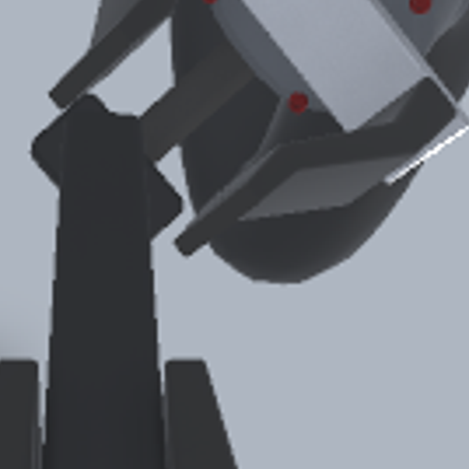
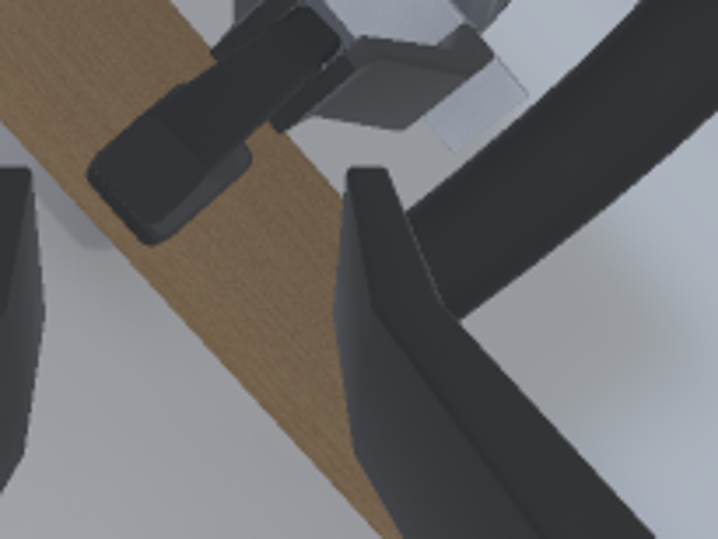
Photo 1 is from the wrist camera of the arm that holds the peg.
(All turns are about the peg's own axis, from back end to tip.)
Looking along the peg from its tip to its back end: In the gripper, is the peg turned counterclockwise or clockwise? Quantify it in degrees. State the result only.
counterclockwise, 5°
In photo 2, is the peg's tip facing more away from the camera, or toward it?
toward
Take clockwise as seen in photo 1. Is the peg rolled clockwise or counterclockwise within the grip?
clockwise
